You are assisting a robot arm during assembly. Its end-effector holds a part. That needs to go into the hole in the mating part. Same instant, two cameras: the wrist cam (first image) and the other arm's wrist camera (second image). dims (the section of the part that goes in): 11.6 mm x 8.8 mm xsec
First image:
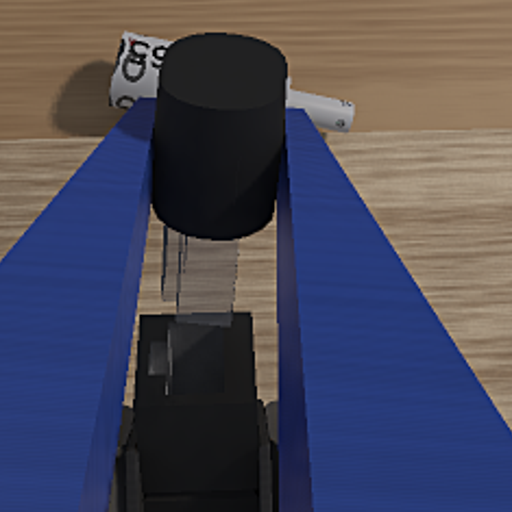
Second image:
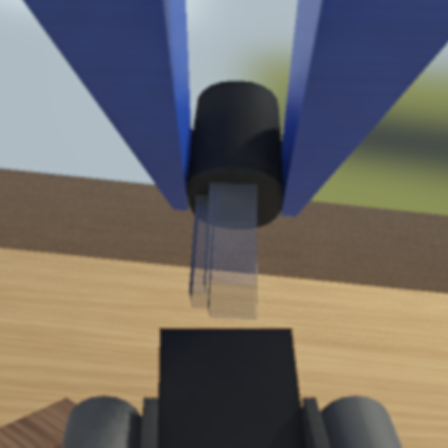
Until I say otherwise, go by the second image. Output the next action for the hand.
Tilt the part's tail end 5 deg left, pivoting on its tip. Twist it 6 deg counterclockwise, as seen from its tail end. Move the part 1 mm left and 4 mm toward the camera. Then push it straight in.
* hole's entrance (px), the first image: (195, 356)
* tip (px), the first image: (207, 292)
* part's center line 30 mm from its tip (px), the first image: (223, 85)
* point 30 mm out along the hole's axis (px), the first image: (184, 159)
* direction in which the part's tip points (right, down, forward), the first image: [-0.07, 0.85, 0.52]
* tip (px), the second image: (231, 303)
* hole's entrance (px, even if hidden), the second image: (222, 349)
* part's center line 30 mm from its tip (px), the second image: (237, 122)
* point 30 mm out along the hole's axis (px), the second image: (212, 143)
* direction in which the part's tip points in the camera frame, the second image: [-0.09, 0.74, -0.66]
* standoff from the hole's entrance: 7 mm
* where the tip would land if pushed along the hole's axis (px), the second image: (234, 359)
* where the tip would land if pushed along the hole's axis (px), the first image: (209, 333)
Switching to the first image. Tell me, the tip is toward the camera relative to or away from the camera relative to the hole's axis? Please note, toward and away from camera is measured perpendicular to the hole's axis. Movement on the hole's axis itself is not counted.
away
